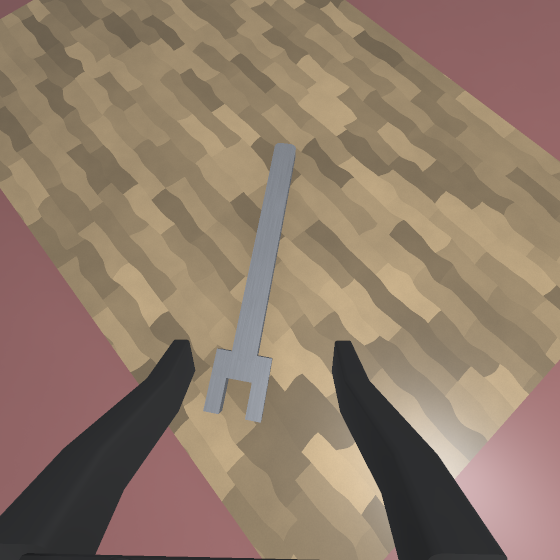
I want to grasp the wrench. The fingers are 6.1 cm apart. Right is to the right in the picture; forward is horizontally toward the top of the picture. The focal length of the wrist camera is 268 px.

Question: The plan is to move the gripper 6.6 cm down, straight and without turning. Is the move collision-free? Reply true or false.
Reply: true

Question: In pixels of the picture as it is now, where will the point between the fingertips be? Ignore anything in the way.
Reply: [270, 351]

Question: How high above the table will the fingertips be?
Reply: 2.4 cm

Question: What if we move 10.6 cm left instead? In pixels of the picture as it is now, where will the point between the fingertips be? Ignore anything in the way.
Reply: [22, 356]

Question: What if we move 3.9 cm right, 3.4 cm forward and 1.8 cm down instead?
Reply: [339, 288]
